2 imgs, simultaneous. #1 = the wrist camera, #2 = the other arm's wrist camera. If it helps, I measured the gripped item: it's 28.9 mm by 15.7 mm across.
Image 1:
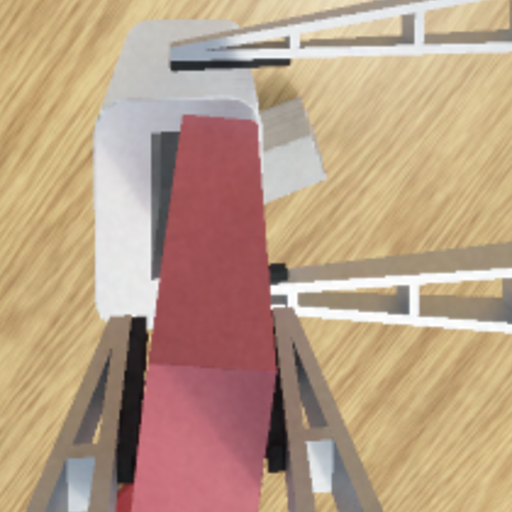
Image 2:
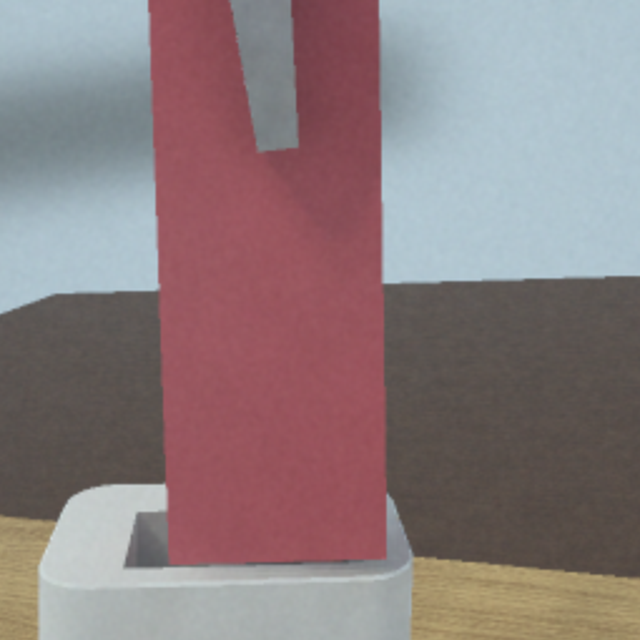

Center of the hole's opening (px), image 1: (195, 204)
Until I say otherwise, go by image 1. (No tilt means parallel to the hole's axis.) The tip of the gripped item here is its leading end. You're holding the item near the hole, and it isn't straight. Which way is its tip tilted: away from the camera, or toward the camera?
toward
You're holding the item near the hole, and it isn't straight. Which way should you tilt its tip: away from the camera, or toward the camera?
away
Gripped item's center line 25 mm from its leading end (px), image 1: (209, 237)
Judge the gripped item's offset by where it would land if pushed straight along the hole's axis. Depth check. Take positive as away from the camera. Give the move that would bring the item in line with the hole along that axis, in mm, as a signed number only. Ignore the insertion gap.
+5.1
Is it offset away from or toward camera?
Toward
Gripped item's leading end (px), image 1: (212, 182)
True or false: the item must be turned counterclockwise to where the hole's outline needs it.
True
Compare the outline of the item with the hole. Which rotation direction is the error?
Clockwise
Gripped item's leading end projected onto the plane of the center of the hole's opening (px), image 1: (212, 180)
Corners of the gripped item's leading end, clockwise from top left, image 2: (188, 519), (383, 514), (386, 559), (169, 565)
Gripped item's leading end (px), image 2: (282, 538)
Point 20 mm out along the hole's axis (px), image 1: (195, 244)
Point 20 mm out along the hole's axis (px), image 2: (248, 400)
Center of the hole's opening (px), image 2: (245, 535)
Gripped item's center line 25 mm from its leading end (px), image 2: (278, 363)
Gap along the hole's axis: 1.0 mm
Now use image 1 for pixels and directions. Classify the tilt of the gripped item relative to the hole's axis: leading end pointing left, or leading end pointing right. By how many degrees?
1.5 degrees right
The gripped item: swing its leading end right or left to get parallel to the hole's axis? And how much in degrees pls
1.5 degrees left
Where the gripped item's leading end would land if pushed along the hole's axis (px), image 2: (282, 545)
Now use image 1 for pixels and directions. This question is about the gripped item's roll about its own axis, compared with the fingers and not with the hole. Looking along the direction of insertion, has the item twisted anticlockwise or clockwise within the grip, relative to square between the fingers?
clockwise
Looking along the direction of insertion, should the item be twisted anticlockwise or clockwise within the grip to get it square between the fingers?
anticlockwise
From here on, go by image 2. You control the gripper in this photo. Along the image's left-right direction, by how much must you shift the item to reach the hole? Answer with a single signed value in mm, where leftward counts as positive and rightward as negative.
+5.3 mm
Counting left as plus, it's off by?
-5.3 mm
